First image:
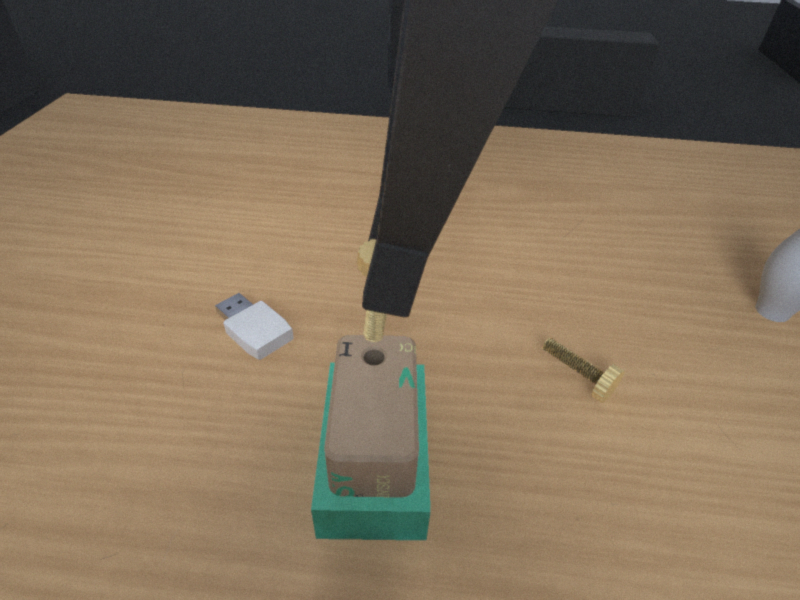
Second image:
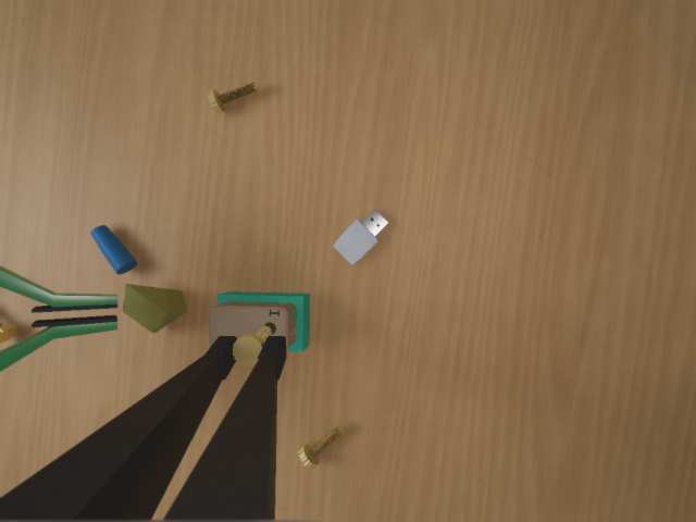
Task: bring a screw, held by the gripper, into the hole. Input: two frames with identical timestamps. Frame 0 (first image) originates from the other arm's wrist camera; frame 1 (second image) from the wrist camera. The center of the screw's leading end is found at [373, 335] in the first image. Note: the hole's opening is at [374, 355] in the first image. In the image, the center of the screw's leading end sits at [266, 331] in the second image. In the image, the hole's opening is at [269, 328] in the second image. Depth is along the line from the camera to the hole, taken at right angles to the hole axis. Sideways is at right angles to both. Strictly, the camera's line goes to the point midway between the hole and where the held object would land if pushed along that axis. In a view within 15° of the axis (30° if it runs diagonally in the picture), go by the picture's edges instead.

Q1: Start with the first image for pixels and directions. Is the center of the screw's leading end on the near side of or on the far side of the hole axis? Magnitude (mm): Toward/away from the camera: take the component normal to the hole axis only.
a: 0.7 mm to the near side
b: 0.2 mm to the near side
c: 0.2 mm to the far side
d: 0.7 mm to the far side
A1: d
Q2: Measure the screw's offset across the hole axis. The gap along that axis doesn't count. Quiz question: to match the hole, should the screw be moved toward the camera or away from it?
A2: Toward it
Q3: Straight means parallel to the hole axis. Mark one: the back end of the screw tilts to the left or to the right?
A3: right
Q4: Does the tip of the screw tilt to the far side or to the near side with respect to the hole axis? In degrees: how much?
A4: near side, 3°
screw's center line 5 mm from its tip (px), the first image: [375, 323]
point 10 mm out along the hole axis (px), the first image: [374, 332]
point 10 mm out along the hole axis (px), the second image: [263, 332]
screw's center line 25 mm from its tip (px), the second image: [250, 348]
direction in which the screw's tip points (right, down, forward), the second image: [0.07, -0.13, 0.99]
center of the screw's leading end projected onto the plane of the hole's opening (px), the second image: [271, 328]
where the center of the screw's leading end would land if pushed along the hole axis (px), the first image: [373, 354]
